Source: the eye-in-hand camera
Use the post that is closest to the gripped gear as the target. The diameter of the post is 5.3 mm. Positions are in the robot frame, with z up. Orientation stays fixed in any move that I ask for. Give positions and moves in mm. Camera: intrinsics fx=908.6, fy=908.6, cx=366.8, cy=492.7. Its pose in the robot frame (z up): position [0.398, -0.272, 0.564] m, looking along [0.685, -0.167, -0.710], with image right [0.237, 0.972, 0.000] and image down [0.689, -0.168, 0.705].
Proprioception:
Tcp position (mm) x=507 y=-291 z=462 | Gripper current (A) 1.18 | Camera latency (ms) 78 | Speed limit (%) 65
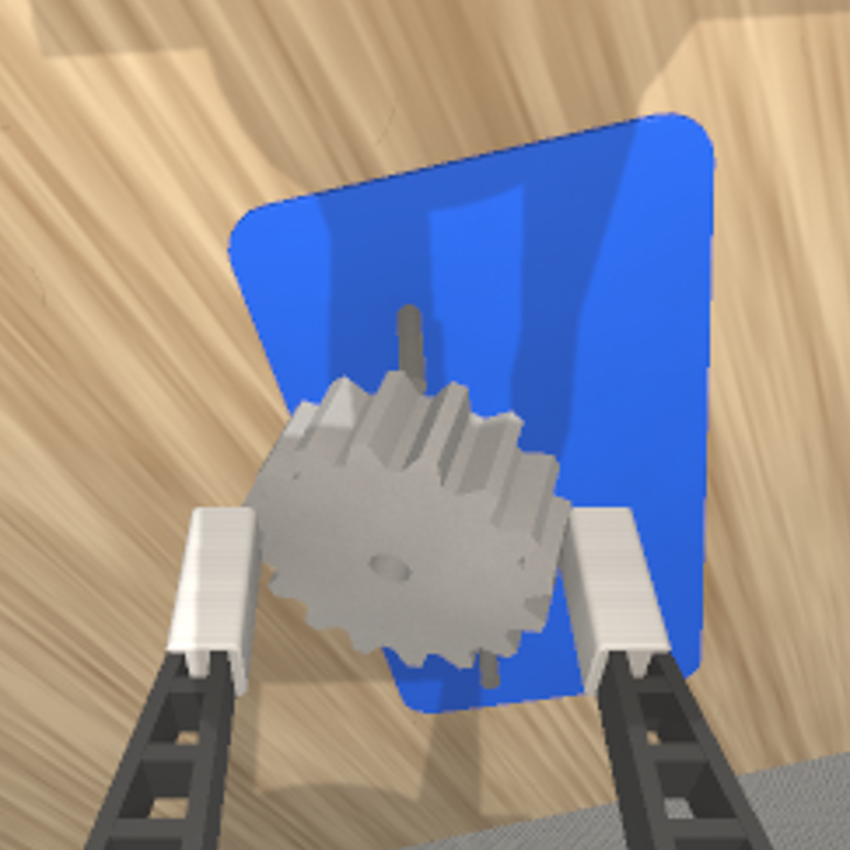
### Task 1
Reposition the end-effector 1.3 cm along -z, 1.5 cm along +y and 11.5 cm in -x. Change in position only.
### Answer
x=-115 y=15 z=-13

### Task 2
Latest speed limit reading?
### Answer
65%

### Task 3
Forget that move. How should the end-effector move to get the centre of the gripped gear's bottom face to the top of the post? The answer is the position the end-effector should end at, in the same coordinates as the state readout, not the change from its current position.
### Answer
x=511 y=-292 z=427
